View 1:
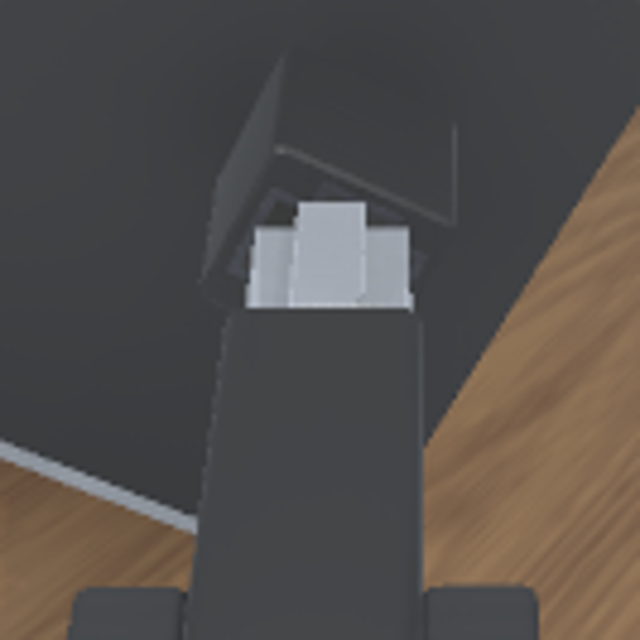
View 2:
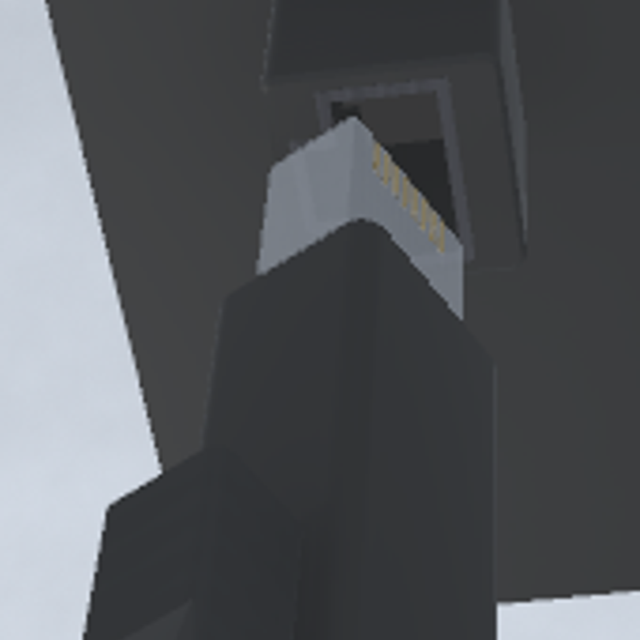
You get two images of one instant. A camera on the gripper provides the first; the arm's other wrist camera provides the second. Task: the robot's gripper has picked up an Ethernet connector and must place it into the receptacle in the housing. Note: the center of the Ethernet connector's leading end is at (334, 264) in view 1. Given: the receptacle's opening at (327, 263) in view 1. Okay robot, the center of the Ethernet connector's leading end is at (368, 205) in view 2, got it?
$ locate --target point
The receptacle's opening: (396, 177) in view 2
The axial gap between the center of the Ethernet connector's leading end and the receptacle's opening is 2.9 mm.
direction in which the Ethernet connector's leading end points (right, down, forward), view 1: [0.00, -0.61, 0.79]
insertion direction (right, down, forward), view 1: [0.00, -0.61, 0.79]
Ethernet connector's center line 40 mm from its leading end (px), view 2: (340, 602)
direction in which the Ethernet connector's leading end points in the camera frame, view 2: [0.00, -0.61, 0.79]

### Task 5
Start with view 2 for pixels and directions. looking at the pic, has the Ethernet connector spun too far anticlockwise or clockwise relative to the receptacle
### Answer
anticlockwise

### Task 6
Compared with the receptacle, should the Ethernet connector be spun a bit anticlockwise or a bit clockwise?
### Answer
clockwise
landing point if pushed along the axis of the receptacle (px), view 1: (335, 245)

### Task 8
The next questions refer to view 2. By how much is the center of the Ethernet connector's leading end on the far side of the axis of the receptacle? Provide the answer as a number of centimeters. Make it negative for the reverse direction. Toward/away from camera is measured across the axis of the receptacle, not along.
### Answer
0.0
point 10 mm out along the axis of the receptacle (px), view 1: (322, 332)
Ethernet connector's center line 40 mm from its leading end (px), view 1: (311, 593)

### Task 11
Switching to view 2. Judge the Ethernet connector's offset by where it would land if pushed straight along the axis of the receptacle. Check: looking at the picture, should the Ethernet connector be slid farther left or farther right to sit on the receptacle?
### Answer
Farther right

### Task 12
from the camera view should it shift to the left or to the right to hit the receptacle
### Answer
to the right
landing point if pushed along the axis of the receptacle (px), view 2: (369, 182)

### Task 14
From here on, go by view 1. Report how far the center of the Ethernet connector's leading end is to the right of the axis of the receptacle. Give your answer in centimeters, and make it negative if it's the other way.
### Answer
0.1
